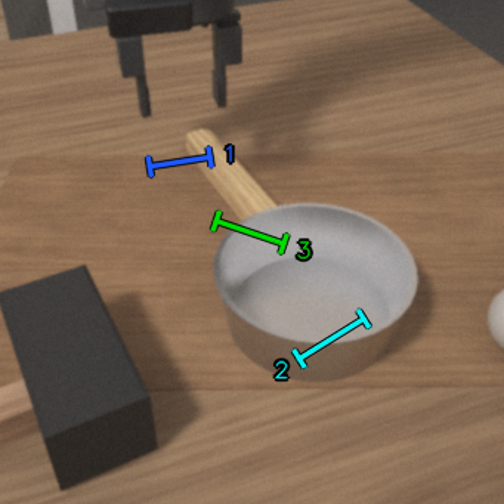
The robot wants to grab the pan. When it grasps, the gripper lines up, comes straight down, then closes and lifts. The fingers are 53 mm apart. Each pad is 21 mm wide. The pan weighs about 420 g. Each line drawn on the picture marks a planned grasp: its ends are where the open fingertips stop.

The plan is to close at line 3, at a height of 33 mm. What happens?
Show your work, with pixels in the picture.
Open fingertips: (216, 221) and (283, 243)
Way in: clear.
The fingers overlap it by 12 mm from their tips.
Width at the pads: 16 mm
Once gripped, the pads press on it about 15° from head-on.
Weight: about 420 g
Center of mass: (303, 286), 52 mm horizontally from the middle of where it's gripped
That's more twist than the pads can resist.
Answer: It swings in the fingers, since they grip too far from its center of mass.
